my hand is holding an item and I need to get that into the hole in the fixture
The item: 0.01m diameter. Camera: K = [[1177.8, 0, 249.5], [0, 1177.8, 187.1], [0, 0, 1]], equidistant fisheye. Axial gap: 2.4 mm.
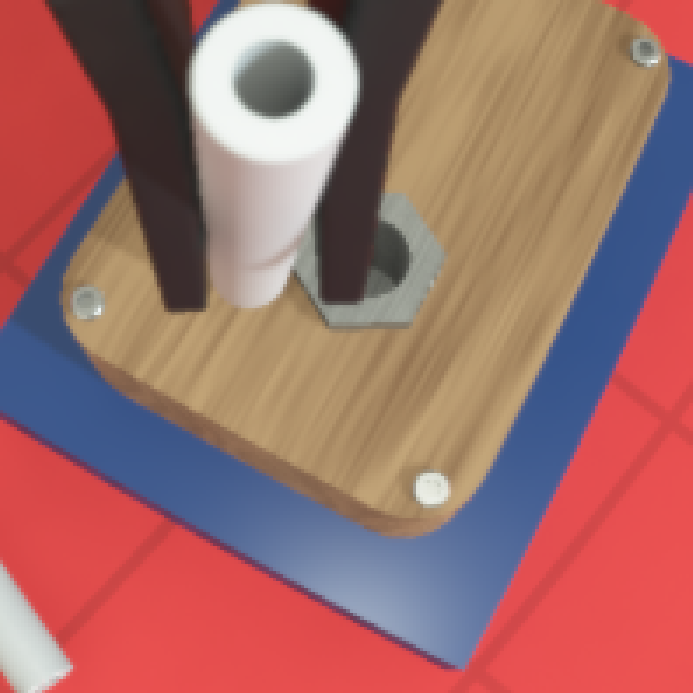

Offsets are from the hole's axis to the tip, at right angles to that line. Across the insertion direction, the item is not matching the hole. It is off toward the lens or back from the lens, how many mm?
Toward the lens, 3 mm.
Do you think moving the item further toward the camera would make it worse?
Yes
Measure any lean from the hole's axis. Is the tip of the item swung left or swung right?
It's swung left.
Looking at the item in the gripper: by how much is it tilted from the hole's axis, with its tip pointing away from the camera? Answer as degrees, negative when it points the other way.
11
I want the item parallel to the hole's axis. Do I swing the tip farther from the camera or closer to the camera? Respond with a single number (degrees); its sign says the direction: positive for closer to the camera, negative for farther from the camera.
11
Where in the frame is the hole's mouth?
x=367, y=256
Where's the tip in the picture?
x=249, y=269
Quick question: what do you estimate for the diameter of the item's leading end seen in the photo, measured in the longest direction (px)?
77 px
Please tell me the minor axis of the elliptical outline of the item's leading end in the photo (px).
76 px
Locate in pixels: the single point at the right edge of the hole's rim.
x=410, y=256
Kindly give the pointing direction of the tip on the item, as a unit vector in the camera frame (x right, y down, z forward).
[-0.02, 0.20, 0.98]
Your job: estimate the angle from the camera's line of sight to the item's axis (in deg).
8°
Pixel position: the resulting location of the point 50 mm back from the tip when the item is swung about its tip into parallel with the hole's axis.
x=221, y=86
